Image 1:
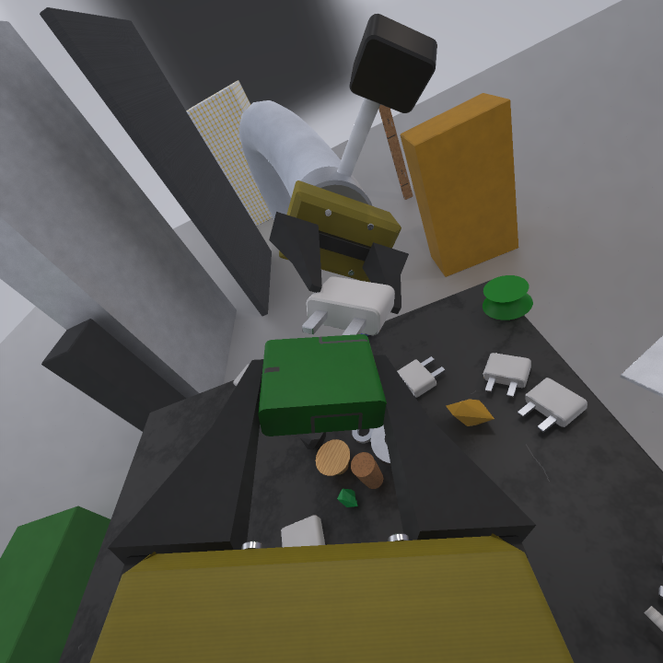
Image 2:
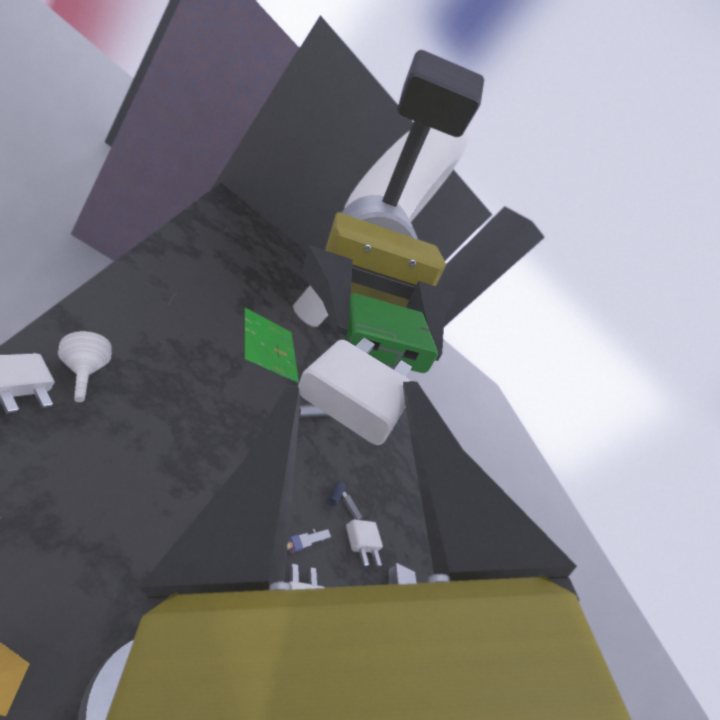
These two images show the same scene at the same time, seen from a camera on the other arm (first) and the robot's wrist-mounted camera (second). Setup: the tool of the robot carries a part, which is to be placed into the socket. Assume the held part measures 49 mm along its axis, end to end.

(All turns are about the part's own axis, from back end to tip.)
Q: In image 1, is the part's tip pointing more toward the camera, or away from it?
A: toward
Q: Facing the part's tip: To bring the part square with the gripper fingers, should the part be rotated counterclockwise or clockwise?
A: clockwise
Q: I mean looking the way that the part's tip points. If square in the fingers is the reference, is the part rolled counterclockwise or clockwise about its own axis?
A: clockwise
